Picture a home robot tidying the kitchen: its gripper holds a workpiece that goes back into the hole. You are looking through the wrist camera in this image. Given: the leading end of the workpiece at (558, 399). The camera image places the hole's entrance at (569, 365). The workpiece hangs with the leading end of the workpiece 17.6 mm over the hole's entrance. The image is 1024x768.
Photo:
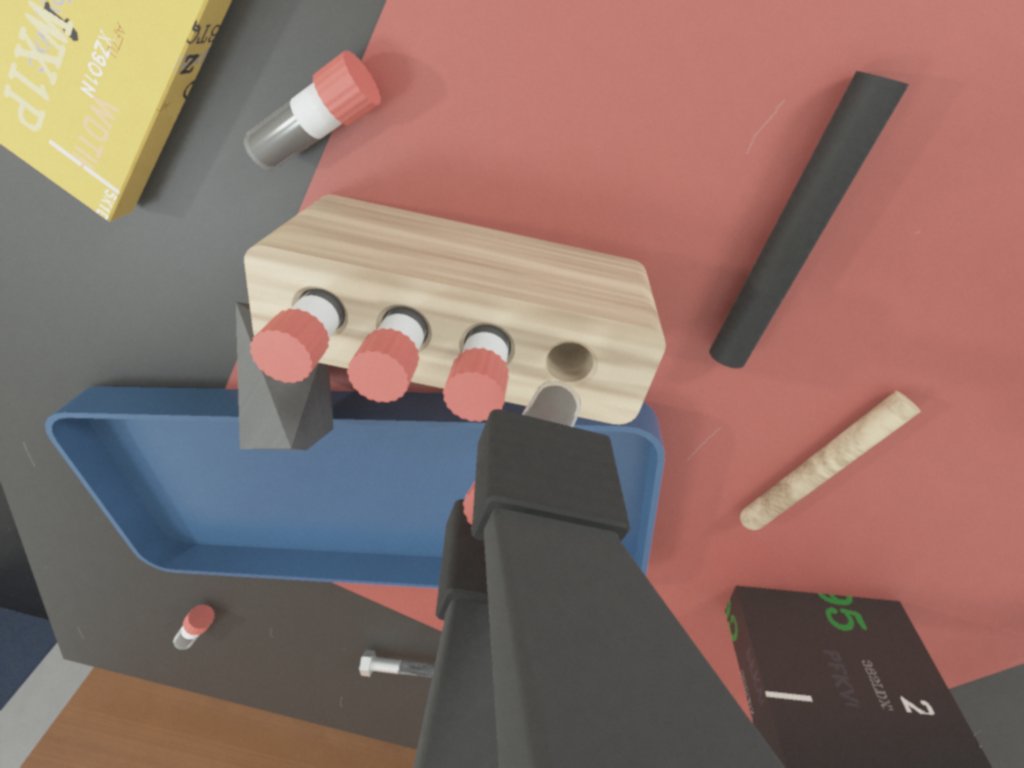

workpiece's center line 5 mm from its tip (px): (552, 410)
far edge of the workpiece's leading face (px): (557, 416)
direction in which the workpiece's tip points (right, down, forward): [0.34, -0.51, 0.79]
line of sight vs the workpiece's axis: 37°
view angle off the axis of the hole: 33°
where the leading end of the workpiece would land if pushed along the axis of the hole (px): (560, 359)
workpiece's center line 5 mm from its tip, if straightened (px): (558, 412)
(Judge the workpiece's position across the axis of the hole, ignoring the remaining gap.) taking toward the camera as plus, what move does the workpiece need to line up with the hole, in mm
-2 mm
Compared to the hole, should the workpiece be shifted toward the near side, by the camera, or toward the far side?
Toward the far side, 2 mm.
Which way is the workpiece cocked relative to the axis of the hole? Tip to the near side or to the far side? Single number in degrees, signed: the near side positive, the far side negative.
-3
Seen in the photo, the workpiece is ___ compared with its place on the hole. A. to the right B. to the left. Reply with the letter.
B
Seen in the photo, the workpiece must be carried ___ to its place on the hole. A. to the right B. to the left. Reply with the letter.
A
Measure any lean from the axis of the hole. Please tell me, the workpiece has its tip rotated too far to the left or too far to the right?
Too far to the right.
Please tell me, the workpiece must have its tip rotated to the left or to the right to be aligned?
To the left.
